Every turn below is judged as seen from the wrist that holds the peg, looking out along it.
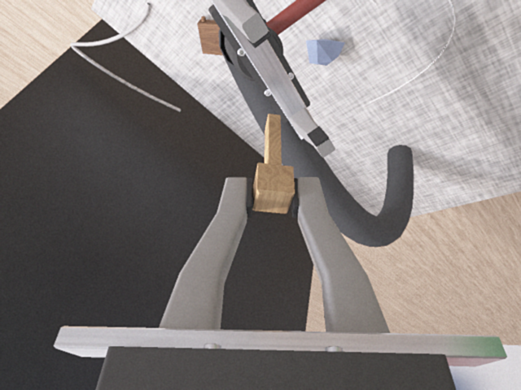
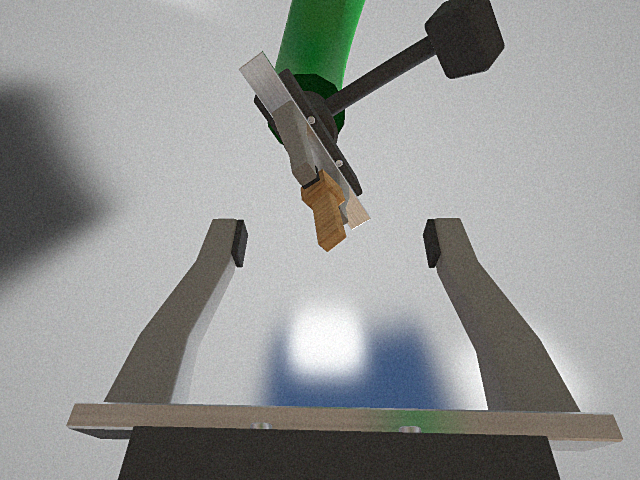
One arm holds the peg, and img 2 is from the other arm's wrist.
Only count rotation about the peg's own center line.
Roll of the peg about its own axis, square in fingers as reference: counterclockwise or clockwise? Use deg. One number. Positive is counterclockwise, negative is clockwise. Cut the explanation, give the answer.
-9.8
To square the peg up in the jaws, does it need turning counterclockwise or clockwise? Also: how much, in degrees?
9.8 deg counterclockwise
